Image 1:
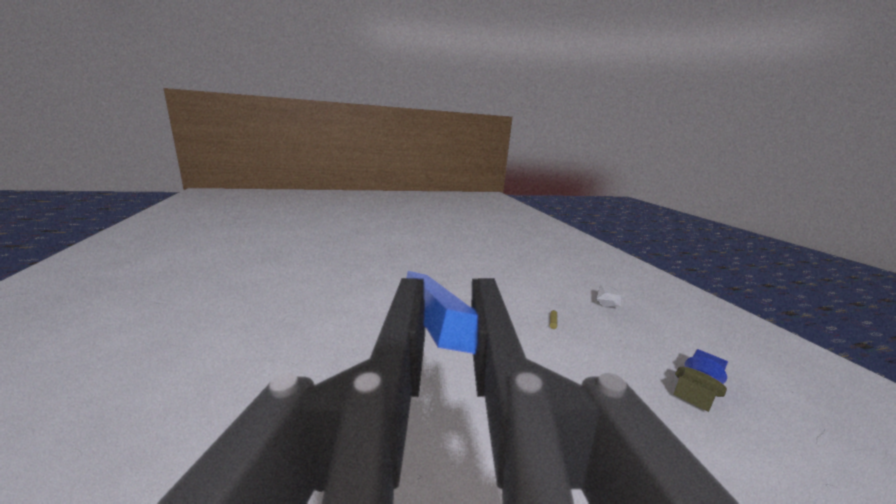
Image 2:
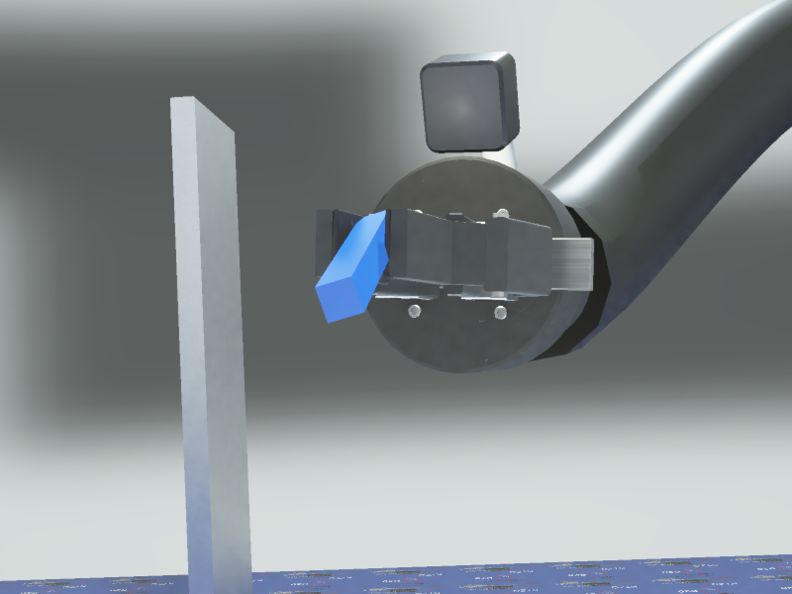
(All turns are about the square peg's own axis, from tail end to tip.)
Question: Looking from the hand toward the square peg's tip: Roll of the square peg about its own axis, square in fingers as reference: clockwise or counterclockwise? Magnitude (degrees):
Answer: 14° clockwise
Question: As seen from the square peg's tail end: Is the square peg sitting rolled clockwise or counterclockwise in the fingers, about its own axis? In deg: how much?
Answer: 14° clockwise
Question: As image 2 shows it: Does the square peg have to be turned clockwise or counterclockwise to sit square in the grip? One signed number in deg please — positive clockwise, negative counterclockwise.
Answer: +14
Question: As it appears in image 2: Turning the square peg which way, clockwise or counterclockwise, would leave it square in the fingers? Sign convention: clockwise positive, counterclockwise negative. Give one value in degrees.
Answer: +14
